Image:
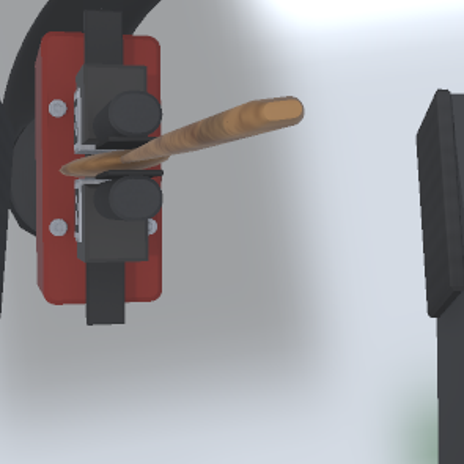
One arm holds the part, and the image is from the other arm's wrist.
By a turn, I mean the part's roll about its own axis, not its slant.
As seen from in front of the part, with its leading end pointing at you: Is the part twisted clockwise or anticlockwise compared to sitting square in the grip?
Anticlockwise
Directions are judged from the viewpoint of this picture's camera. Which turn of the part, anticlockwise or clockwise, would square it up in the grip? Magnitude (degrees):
Clockwise, 8.3 degrees
